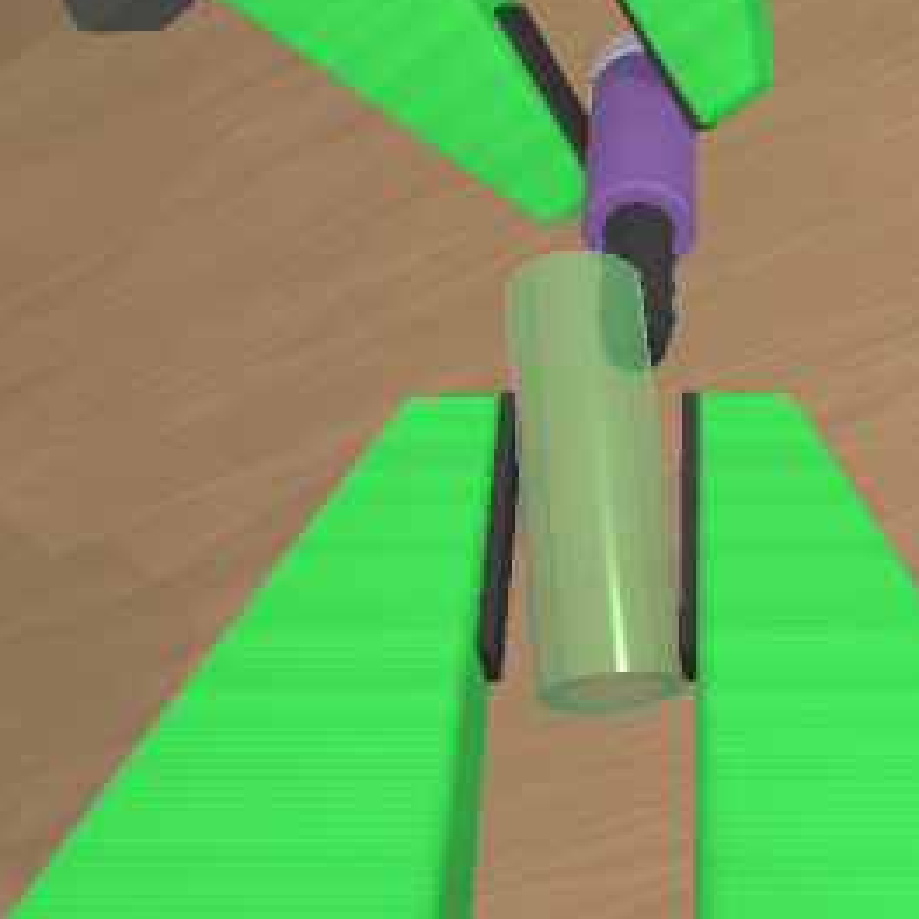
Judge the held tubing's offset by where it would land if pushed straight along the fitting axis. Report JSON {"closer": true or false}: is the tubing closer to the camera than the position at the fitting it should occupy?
{"closer": true}

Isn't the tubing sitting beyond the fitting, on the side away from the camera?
No

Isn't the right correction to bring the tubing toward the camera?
No

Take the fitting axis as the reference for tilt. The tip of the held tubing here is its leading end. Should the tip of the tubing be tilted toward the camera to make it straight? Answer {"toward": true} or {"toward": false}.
{"toward": false}

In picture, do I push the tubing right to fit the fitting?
Yes

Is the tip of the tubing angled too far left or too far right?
Too far left
